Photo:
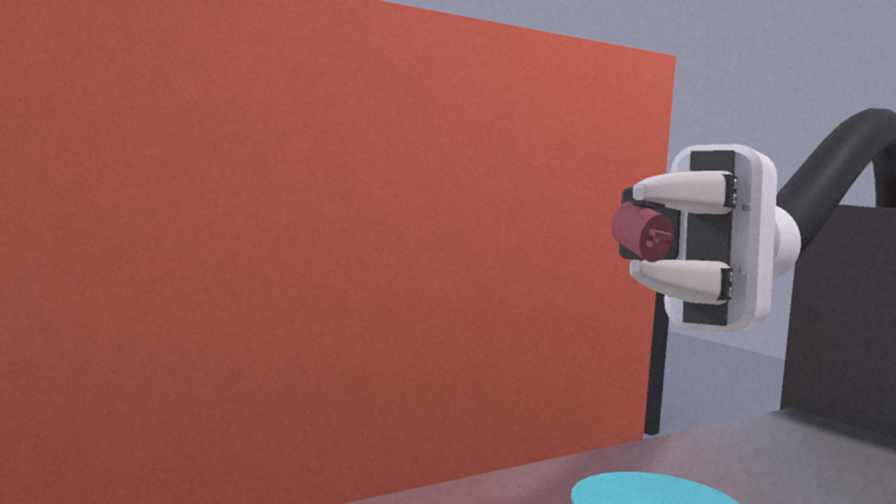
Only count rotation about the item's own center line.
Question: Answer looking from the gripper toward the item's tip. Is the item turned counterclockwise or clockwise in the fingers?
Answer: Counterclockwise
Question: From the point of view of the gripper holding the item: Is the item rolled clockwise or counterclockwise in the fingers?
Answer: Counterclockwise
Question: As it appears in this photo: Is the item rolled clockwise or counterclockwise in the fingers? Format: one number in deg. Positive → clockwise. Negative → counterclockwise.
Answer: +10.8
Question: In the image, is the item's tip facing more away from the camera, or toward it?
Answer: Toward
